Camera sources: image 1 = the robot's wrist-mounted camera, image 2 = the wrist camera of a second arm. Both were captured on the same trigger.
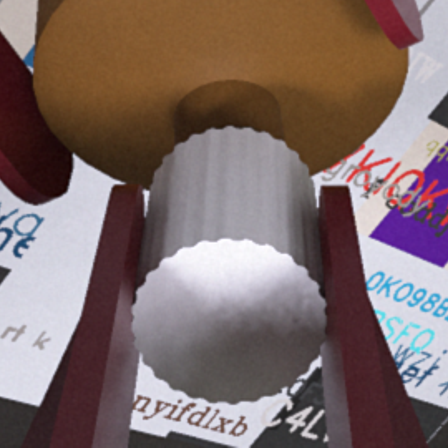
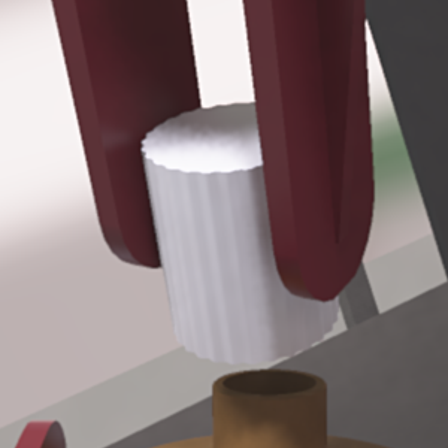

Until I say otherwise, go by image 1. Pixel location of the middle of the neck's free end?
(231, 164)
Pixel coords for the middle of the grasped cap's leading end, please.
(232, 201)
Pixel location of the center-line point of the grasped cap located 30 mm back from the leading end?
(229, 323)
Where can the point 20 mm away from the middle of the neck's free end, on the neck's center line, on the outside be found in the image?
(241, 268)
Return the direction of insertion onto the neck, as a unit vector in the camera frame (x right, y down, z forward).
[-0.10, -0.65, 0.75]
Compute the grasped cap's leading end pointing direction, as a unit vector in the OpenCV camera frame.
[-0.01, -0.34, 0.94]
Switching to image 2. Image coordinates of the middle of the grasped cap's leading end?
(256, 316)
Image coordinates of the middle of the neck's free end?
(269, 382)
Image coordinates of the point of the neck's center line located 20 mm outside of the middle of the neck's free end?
(270, 257)
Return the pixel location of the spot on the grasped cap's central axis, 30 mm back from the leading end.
(232, 135)
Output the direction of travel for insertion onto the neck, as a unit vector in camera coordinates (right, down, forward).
[-0.01, 0.99, 0.10]
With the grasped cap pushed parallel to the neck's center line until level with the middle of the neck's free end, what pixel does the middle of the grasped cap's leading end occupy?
(256, 390)
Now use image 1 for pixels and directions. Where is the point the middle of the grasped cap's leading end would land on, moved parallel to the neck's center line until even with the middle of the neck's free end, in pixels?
(227, 143)
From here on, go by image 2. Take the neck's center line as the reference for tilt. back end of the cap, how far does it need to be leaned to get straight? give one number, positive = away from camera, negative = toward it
+21°
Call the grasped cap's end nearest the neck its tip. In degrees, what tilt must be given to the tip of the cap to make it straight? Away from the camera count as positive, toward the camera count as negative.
-21°
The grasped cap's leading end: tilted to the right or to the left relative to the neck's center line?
right
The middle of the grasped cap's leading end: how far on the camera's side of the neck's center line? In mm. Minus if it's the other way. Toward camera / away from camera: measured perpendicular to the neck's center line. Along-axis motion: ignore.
+5.0
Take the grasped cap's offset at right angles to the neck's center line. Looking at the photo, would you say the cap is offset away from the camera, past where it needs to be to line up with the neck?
No
